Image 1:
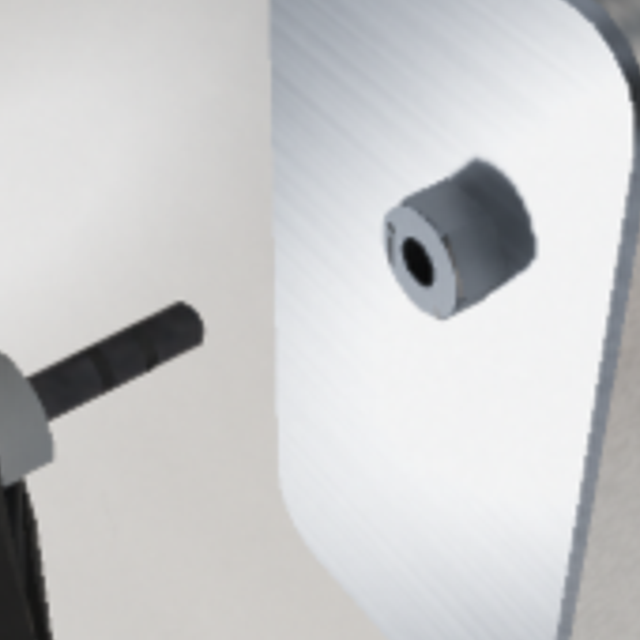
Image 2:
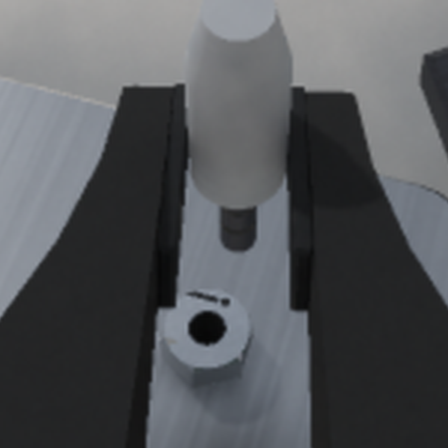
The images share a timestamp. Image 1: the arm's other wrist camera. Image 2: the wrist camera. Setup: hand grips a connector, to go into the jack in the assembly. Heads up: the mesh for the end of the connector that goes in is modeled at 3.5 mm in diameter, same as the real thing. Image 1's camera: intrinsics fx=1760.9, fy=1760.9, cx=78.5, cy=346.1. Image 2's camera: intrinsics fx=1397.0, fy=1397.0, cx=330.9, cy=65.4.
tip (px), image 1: (195, 320)
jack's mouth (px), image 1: (418, 262)
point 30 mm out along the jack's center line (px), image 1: (60, 429)
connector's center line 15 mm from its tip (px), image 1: (9, 413)
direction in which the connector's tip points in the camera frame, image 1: [0.85, -0.42, 0.31]
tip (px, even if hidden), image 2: (238, 238)
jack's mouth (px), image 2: (207, 328)
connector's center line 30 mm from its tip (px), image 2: (238, 63)
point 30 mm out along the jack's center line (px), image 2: (206, 180)
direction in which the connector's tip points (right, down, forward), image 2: [-0.06, 0.55, 0.83]
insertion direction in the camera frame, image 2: [-0.07, 0.58, 0.81]
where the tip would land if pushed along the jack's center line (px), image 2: (235, 321)
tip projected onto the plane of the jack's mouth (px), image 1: (406, 223)
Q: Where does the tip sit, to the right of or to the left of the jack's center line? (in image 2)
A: right
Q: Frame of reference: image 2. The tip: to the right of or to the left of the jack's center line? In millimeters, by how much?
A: right, 3.0 mm
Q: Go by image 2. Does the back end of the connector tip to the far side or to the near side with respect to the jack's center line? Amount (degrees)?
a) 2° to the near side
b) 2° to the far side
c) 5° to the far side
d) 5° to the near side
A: a
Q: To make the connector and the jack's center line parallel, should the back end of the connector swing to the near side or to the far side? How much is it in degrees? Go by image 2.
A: far side, 2°
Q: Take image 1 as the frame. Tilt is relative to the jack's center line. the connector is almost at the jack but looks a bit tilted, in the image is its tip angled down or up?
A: its tip is angled up.
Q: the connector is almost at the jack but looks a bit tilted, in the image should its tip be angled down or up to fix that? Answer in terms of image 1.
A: its tip should be angled down.
